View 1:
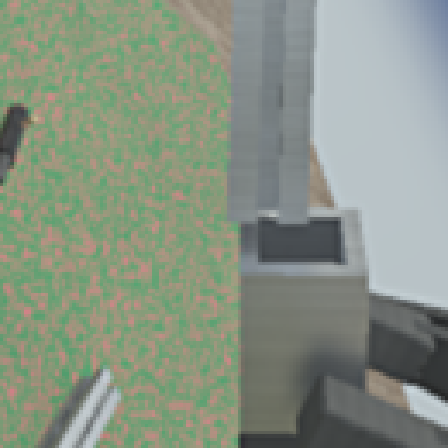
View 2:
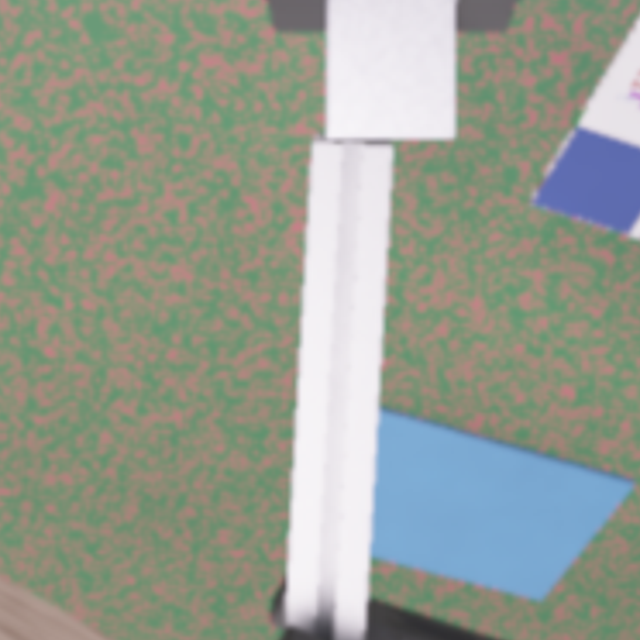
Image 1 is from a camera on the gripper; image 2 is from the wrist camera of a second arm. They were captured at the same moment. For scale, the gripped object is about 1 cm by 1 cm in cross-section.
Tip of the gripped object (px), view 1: (266, 203)
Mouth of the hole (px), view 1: (301, 239)
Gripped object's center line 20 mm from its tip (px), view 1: (271, 52)
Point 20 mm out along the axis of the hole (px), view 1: (303, 88)
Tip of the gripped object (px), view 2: (352, 139)
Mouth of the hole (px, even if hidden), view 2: (389, 128)
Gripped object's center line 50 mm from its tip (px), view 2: (331, 515)
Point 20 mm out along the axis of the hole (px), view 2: (388, 283)
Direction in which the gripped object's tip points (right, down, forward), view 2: [0.06, -1.00, -0.04]
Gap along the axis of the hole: 2.1 mm
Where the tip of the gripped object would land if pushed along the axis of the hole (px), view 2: (353, 123)
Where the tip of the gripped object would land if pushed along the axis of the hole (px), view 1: (266, 219)
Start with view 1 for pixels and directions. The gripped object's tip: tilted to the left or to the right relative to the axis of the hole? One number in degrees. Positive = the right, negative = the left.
-1
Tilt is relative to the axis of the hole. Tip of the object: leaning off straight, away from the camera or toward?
Toward
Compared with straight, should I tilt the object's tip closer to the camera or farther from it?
Farther from the camera.
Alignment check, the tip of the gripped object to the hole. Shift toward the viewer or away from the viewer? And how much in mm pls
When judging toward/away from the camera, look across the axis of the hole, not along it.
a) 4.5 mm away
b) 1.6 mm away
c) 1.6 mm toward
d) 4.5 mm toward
d
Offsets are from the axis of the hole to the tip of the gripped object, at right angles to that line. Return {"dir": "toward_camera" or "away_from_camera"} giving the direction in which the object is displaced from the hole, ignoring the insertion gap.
{"dir": "away_from_camera"}
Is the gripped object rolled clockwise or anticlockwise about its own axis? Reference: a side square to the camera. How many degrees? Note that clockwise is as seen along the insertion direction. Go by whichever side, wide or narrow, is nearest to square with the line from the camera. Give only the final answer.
Anticlockwise, 2 degrees
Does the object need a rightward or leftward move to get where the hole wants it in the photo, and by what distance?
Rightward, 4.5 mm
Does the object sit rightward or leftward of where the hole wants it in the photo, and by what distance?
Leftward, 4.5 mm
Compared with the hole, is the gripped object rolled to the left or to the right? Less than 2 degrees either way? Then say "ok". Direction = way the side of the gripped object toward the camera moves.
ok
